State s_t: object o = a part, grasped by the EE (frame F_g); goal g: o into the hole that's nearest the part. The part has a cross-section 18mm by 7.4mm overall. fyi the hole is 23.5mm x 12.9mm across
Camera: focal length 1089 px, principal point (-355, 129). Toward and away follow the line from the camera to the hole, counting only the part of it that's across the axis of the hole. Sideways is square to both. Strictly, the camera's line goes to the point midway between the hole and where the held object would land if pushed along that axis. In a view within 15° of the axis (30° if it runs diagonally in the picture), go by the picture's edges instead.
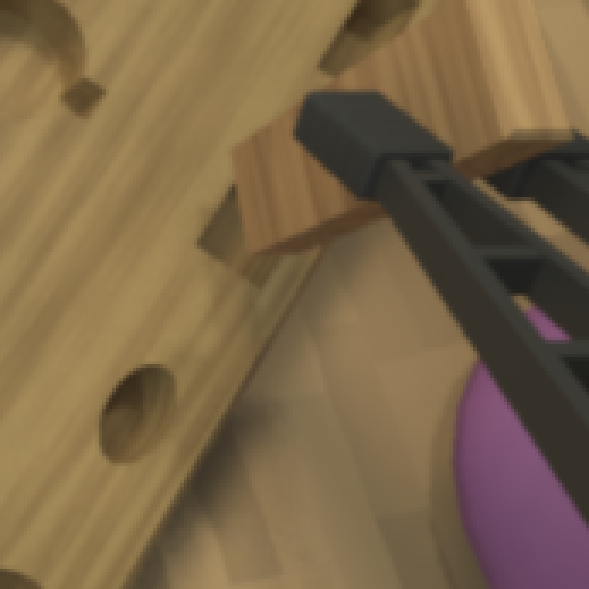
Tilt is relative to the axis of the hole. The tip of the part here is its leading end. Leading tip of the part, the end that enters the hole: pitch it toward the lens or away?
Toward the lens

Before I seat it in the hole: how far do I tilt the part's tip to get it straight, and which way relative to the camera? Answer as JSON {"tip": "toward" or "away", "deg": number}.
{"tip": "toward", "deg": 1.8}

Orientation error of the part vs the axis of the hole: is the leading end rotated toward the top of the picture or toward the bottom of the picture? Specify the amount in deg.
down, 3.0°

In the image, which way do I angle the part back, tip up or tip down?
Tip up

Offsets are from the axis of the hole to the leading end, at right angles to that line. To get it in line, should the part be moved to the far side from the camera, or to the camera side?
To the far side from the camera, 7 mm.

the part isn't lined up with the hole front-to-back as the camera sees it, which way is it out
forward, toward the camera

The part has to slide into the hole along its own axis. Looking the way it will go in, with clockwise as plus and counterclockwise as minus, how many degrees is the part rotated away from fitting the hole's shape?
-37.3°
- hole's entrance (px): (259, 214)
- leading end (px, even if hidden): (259, 203)
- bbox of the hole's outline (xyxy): [194, 142, 323, 289]
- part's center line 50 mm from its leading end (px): (460, 94)
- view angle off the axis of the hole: 31.7°
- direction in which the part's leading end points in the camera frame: [0.05, 0.33, 0.94]
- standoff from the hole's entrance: 13 mm
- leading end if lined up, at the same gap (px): (303, 196)
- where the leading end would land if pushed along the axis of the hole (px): (218, 220)
